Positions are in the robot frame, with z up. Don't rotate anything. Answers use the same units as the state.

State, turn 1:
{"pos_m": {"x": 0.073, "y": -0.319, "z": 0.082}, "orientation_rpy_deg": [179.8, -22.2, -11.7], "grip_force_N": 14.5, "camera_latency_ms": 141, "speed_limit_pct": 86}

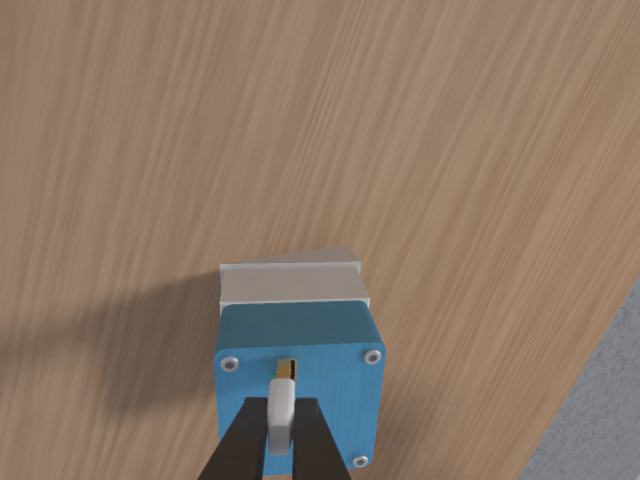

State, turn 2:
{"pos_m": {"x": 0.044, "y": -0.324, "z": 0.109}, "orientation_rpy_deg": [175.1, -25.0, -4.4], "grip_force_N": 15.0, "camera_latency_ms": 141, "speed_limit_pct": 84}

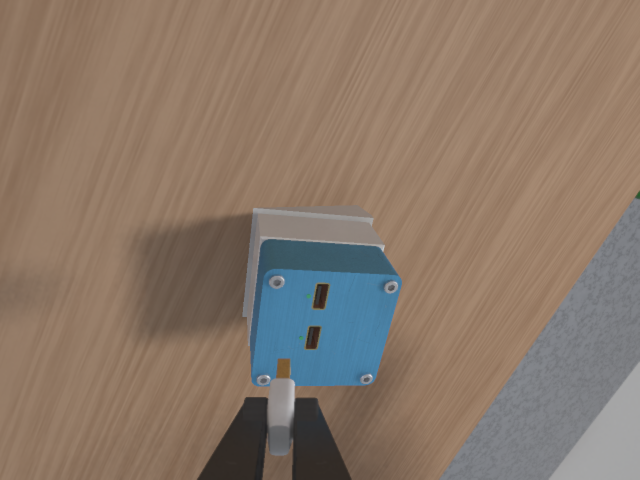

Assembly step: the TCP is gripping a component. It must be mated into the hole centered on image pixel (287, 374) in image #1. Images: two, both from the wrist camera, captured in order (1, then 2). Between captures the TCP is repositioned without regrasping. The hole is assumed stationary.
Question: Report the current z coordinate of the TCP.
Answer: 0.109
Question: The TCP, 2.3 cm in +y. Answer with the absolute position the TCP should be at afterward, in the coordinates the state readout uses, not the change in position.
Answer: {"x": 0.044, "y": -0.301, "z": 0.109}
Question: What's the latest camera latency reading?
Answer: 141 ms
